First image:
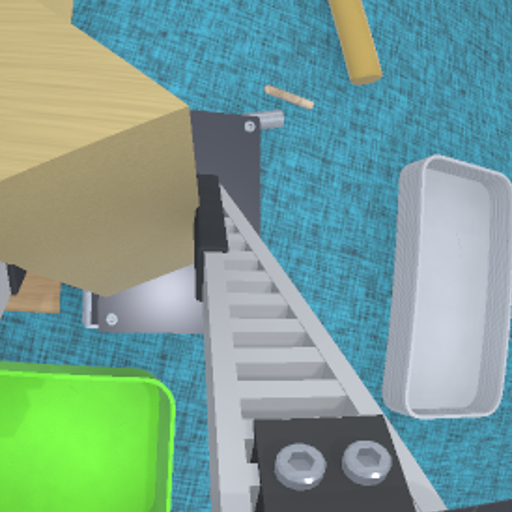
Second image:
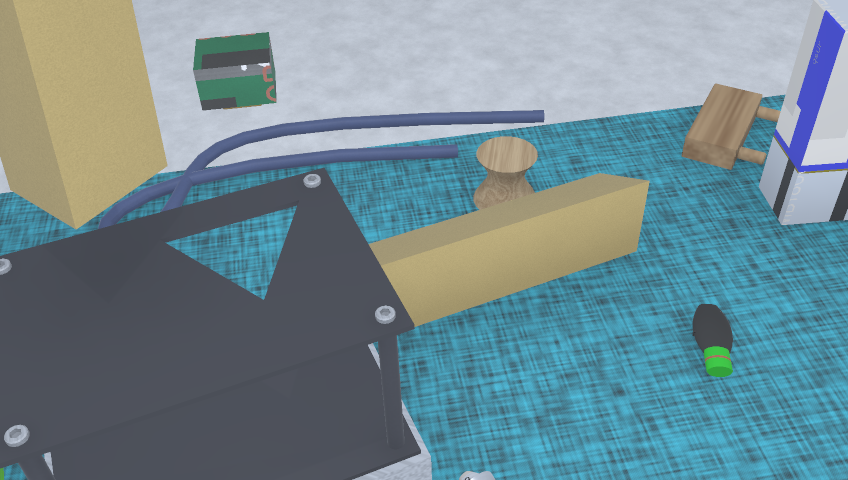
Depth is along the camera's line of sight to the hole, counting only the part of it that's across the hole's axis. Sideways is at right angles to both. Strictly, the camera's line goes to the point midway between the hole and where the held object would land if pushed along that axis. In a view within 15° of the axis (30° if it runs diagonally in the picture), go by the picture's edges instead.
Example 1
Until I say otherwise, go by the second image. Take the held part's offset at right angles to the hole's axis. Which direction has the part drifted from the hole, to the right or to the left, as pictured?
It has drifted to the left.
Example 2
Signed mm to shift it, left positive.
-34 mm
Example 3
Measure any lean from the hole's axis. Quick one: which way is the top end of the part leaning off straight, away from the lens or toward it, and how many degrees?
Away from the lens, 16°
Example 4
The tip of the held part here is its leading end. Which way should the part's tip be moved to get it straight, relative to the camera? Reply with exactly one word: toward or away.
away
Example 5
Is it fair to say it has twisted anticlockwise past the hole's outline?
No
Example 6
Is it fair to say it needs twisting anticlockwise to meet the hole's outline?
Yes
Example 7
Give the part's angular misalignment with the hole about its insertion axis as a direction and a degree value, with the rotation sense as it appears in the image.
clockwise 8 deg
